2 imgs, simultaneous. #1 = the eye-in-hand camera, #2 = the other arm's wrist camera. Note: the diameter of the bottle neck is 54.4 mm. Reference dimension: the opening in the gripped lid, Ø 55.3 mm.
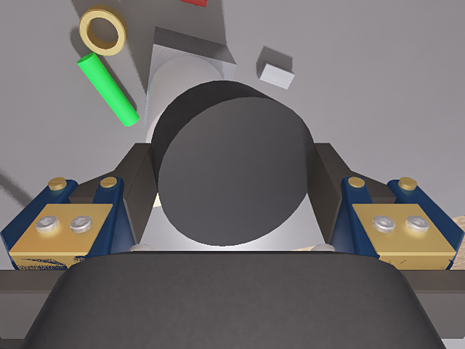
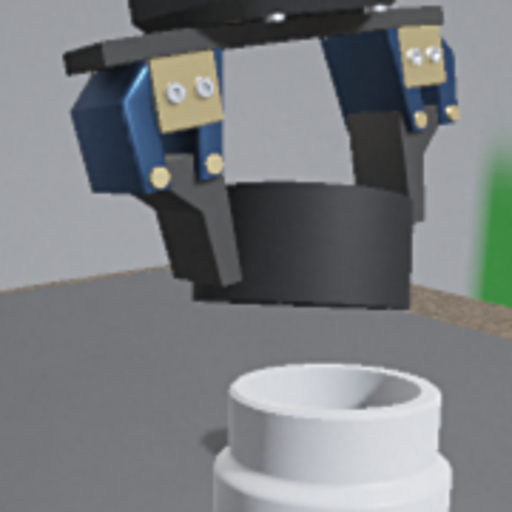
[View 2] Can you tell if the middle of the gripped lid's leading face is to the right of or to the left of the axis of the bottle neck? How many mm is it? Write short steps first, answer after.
Leading end at (300, 305), bottle neck at (335, 386)
Gap along the axis ≈ 17.9 mm
Pushed straight on, it lands at (299, 368)
Its miss has a component of 36.4 px to the left
Scale that way ≈ 3.74 px/mm
Offset = 36.4 / 3.74 = 9.7 mm
So: 9.7 mm left
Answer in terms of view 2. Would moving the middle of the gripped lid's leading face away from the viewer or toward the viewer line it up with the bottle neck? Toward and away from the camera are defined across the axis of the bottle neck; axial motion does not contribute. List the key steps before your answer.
View 2: leading end at (300, 305), bottle neck at (335, 386)
View 1: leading end at (219, 149), bottle neck at (204, 168)
Let g be the gap along the axis, d the offset away from view 2's camera, and s the offset to the right in view 2
s ≈ -9.7 mm
In view 2 it looks 22.0 mm out along the axis: 0.97 g + 0.24 d + 0.01 s = 22.0
In view 1 it looks 8.4 mm across the axis (right is positive): 0.76 d + 0.66 s = 8.4
Solving: g = 18.0 mm, d = 19.5 mm
So: toward
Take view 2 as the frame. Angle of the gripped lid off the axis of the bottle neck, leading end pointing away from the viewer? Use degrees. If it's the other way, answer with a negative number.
-10
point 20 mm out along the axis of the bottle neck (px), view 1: (209, 191)
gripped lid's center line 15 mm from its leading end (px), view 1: (230, 163)
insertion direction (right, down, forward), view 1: [-0.20, -0.57, 0.80]
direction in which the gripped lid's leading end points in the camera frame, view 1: [-0.32, -0.45, 0.84]
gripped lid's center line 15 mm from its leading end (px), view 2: (302, 250)
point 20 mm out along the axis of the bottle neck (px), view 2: (337, 309)
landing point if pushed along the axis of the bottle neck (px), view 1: (214, 131)
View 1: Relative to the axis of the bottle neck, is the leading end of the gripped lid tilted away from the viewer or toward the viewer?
away
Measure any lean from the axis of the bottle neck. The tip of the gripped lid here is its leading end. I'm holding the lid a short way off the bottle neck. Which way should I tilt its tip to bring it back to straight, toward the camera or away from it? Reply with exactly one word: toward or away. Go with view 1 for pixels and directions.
toward
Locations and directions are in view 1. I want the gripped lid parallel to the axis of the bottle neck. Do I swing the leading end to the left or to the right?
right
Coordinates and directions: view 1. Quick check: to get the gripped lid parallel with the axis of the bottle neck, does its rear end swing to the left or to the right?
left
